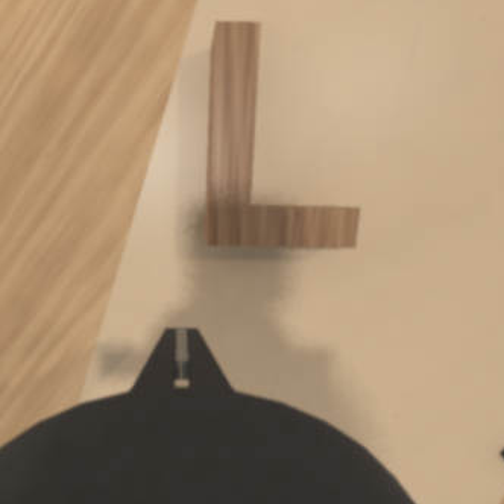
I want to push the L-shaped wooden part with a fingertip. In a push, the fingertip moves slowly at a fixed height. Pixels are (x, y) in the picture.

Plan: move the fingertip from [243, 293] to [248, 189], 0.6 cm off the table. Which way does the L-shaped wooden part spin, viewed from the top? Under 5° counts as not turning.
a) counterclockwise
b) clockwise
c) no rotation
c
